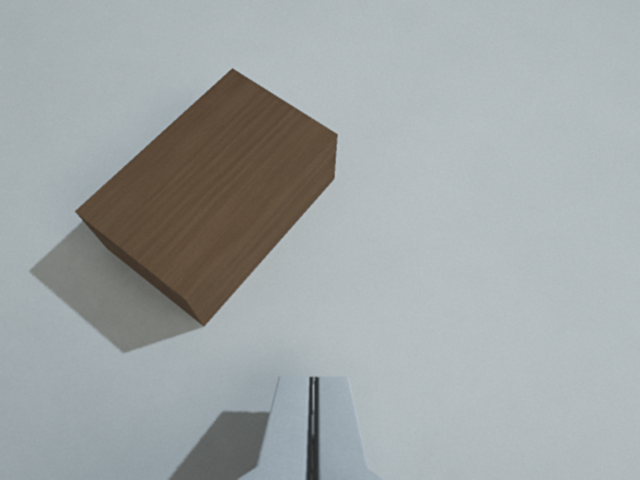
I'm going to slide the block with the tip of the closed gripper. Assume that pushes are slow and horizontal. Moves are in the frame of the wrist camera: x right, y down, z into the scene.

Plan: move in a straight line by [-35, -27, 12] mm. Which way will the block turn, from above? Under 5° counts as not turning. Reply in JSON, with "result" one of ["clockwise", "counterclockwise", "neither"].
{"result": "clockwise"}

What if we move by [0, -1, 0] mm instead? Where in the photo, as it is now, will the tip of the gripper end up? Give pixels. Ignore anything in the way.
[313, 410]

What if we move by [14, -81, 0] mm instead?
[375, 48]
